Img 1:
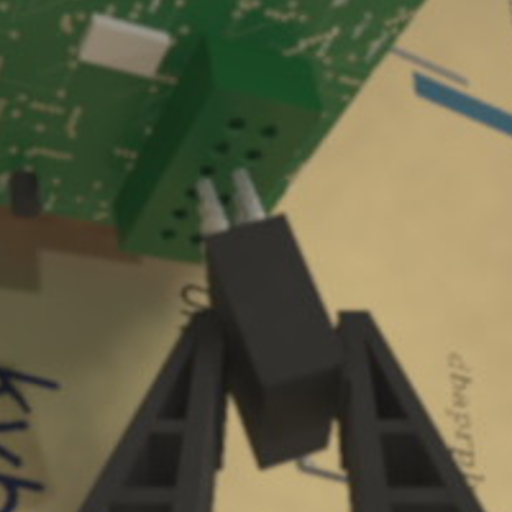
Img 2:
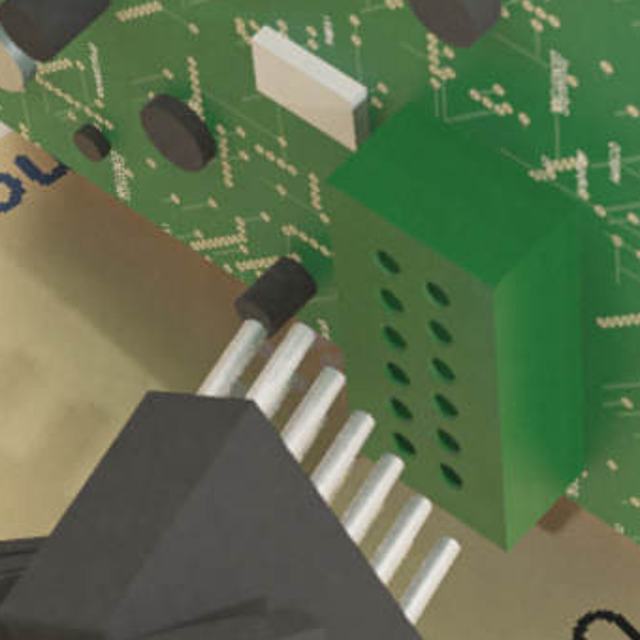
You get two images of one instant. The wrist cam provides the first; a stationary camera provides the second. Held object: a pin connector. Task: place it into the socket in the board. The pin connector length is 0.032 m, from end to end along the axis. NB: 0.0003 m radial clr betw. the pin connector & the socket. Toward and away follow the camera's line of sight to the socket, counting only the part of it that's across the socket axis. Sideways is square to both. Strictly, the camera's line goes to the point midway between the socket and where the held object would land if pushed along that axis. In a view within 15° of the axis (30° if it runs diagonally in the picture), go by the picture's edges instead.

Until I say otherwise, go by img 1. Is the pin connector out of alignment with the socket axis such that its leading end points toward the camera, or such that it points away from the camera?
Toward
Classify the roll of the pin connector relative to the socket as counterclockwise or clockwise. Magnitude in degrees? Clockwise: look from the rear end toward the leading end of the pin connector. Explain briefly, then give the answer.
Across its leading end, its midline runs from (199, 236) to (245, 222)
Matched to the socket, that would run from (201, 229) to (243, 229)
So it's rolled about 27° counterclockwise
=> Counterclockwise, 27°
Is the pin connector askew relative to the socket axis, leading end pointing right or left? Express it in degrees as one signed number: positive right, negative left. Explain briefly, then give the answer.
Leading end at (222, 229)
30 mm back along its center line: (294, 407)
If it were straight, that would be at (255, 407)
The difference has a component of 38.8 px right
At about 7.44 px/mm, that's 38.8 / 7.44 = 5.2 mm
Its rear end leans asin(5.2 / 30) = 10° that way, so its leading end points left
=> -10
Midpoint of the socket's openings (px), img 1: (215, 187)
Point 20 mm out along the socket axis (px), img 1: (235, 296)
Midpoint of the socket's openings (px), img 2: (418, 373)
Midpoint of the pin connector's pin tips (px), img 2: (354, 437)
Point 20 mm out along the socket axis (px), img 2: (255, 537)
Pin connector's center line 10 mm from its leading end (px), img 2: (293, 532)
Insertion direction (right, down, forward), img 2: [0.64, -0.63, 0.45]
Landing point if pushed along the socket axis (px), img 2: (418, 373)
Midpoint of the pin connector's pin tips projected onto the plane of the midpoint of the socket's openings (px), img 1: (215, 187)
